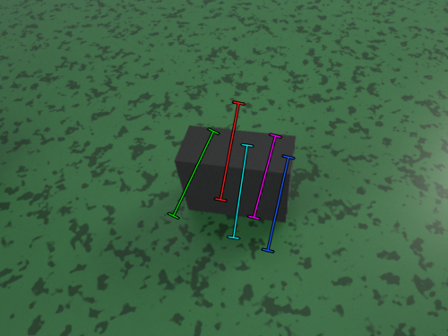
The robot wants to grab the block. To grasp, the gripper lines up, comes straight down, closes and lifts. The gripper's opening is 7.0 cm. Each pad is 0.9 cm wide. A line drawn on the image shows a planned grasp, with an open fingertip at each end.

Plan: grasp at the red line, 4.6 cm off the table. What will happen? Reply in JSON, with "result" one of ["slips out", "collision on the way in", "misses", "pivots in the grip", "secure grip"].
{"result": "misses"}
